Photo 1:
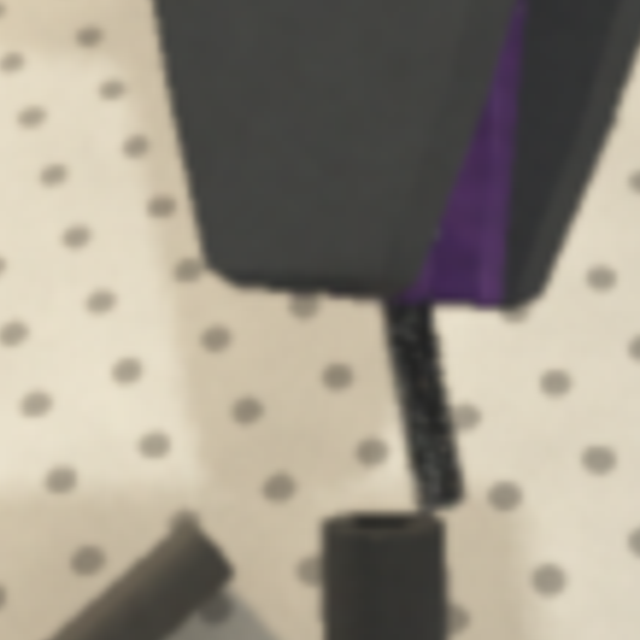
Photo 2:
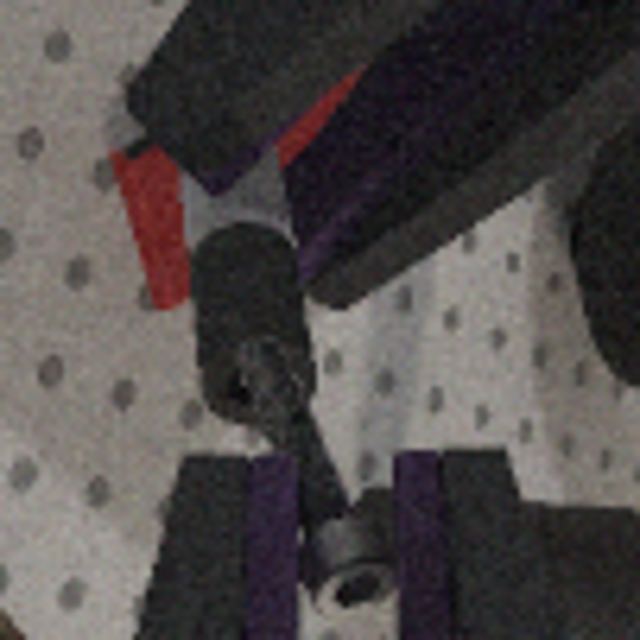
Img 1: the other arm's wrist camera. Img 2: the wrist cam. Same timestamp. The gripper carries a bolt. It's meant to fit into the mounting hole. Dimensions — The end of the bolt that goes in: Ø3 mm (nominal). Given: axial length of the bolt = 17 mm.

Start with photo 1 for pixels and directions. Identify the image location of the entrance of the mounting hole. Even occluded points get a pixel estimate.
(382, 522)
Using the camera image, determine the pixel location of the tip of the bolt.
(441, 503)
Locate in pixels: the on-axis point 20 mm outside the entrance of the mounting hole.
(375, 147)
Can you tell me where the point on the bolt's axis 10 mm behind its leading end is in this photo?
(407, 320)
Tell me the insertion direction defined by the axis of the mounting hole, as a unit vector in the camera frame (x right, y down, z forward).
[0.02, 0.99, 0.14]
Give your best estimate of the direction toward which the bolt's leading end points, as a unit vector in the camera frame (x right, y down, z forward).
[0.18, 0.95, 0.26]
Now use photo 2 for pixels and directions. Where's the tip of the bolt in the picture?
(259, 353)
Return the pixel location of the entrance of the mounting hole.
(259, 384)
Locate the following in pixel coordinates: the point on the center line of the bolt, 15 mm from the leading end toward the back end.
(345, 564)
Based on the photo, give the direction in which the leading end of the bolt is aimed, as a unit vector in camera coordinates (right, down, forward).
[-0.30, -0.57, 0.77]
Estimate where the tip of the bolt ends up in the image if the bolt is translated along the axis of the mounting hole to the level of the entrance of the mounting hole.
(257, 336)
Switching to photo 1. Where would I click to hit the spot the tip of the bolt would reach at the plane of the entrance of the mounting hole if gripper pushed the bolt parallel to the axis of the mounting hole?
(441, 529)
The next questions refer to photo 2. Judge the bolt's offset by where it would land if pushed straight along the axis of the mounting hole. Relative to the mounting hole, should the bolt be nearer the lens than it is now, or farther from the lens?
Farther
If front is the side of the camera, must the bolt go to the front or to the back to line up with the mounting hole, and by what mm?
To the back, 3.7 mm.
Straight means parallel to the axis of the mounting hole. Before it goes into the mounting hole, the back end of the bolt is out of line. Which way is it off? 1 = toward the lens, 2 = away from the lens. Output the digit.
2
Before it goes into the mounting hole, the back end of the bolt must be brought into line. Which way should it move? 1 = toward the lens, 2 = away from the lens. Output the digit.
1
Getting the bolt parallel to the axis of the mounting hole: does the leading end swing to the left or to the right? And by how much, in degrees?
right, 11 degrees
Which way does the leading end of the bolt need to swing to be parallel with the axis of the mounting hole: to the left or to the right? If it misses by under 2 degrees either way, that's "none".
right
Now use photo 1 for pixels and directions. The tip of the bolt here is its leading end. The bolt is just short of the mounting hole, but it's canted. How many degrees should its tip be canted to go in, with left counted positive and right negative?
+9°
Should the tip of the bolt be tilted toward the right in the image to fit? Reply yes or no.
no
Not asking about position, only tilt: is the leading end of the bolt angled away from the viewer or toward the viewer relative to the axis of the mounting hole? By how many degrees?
away, 7 degrees
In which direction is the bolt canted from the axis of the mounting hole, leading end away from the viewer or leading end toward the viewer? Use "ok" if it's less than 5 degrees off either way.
away
